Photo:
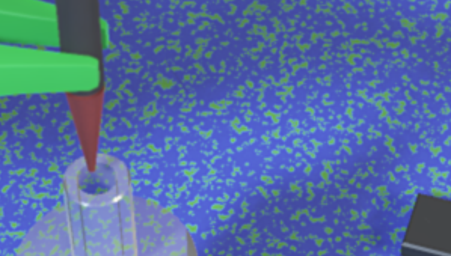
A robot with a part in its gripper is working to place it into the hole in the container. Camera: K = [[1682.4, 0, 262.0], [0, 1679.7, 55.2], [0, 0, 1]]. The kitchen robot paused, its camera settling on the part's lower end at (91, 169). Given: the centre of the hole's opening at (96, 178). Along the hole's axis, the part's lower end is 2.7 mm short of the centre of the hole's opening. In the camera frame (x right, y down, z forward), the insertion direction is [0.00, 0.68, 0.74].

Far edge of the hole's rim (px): (94, 162)
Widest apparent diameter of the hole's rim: 41 px
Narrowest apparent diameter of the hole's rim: 32 px
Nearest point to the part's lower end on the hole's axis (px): (95, 169)
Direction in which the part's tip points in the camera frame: [-0.02, 0.67, 0.74]
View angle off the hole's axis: 39°

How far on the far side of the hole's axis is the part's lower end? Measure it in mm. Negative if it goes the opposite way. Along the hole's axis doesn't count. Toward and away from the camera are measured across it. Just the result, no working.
0
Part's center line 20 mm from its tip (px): (85, 101)

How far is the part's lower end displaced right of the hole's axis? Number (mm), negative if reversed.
-1

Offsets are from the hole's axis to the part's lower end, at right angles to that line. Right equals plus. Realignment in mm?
1 mm
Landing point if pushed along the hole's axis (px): (92, 178)
